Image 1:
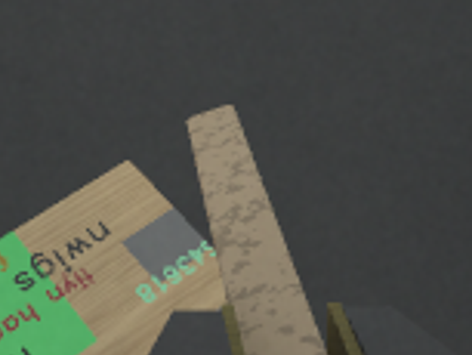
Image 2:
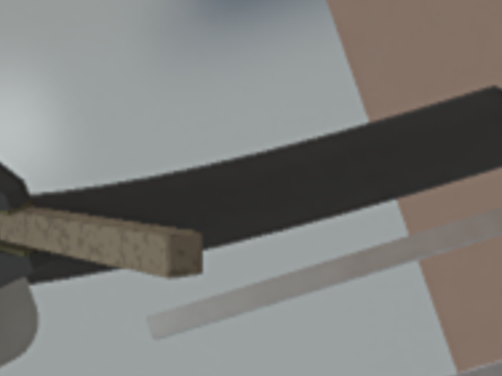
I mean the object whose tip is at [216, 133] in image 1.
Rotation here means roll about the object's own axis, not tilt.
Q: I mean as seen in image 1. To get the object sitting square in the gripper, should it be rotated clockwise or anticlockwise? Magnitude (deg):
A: 18° clockwise

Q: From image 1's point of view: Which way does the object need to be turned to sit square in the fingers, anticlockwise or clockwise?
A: Clockwise
